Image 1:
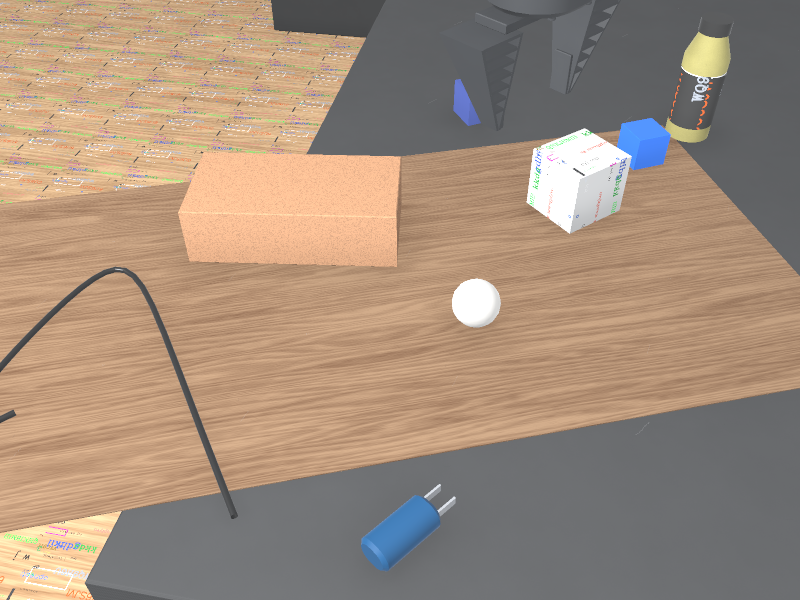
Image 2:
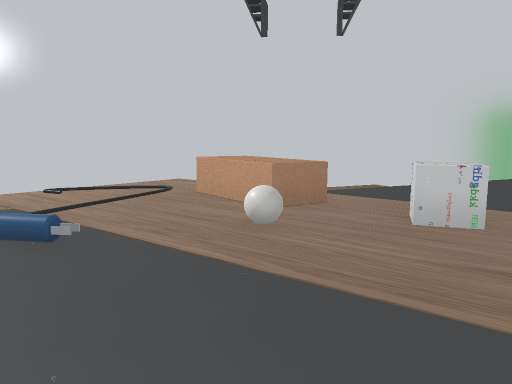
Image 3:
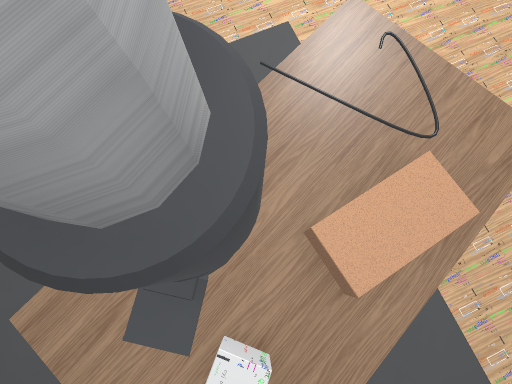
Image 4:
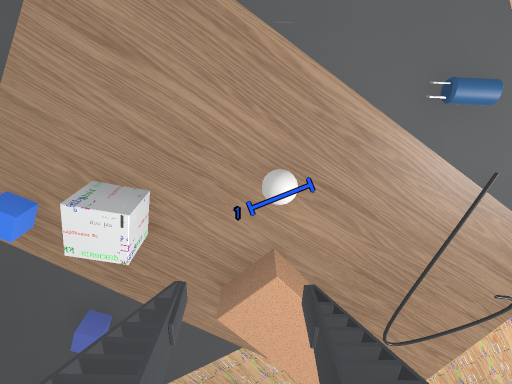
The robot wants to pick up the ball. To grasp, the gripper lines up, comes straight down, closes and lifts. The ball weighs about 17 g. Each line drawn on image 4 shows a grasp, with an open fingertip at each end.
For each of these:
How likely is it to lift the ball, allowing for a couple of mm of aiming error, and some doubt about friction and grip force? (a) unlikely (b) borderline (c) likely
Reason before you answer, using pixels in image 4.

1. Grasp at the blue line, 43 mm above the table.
Open fingertips: (250, 208) and (310, 184)
Way in: clear.
Between the pads: nothing. They close 6 mm short of it.
Answer: a
